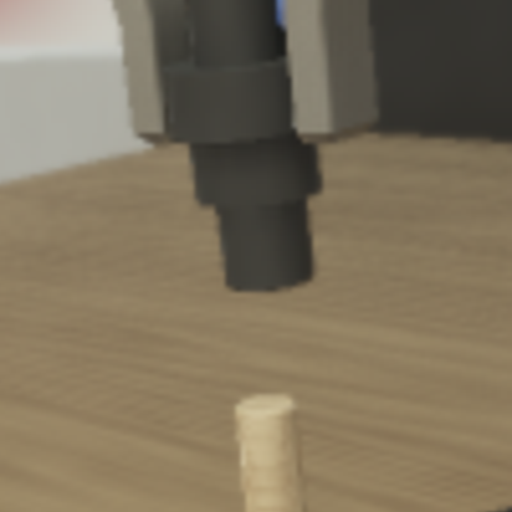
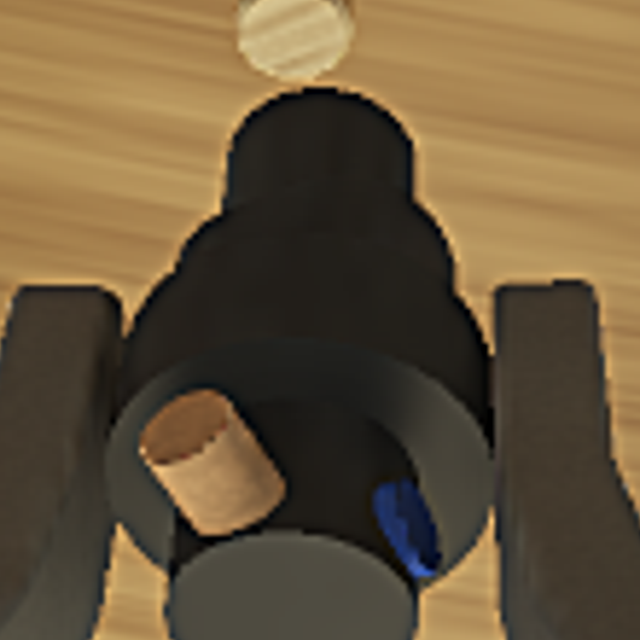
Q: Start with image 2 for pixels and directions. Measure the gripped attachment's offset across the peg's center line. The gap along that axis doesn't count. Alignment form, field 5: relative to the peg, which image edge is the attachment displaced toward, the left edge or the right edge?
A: Right edge

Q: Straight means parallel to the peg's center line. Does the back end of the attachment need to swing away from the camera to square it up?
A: No
